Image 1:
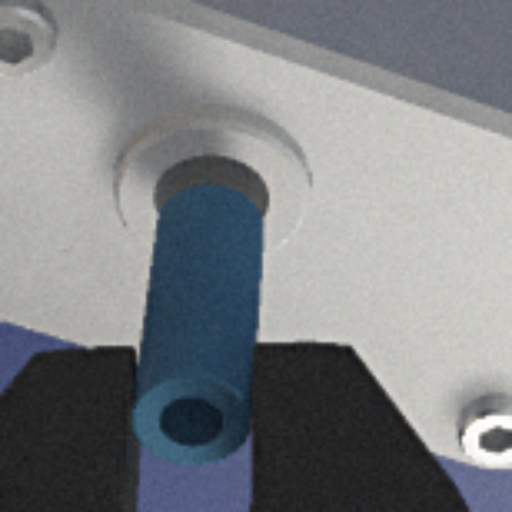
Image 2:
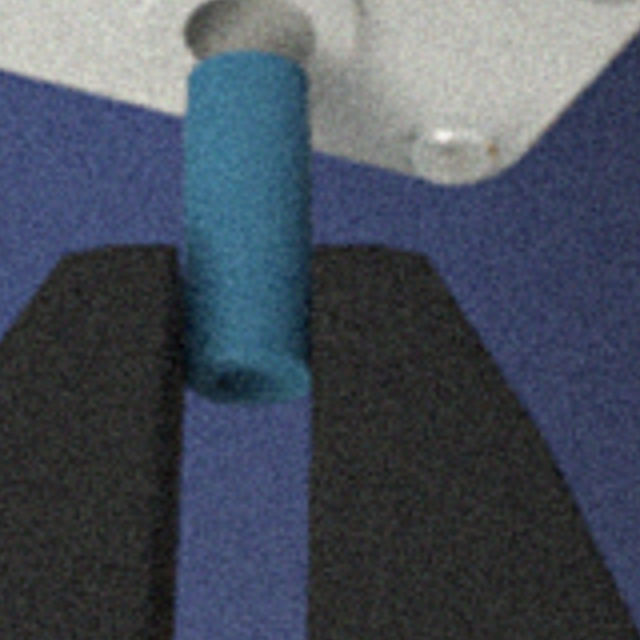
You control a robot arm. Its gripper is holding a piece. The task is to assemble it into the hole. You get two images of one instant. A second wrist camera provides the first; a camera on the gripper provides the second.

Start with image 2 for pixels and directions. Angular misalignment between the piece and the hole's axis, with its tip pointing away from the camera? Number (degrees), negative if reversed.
-5.5
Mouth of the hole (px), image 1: [211, 199]
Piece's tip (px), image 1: [210, 229]
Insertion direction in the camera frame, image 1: [-0.03, -0.56, 0.83]
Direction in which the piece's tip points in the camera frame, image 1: [-0.01, -0.48, 0.88]
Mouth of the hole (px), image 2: [249, 35]
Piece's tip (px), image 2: [247, 84]
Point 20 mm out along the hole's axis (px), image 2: [242, 359]
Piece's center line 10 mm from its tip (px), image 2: [249, 251]
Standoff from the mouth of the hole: 3 mm
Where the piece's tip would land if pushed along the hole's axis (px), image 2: [248, 38]
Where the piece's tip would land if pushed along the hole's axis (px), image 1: [212, 196]

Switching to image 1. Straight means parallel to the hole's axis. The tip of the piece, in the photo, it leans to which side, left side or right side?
right
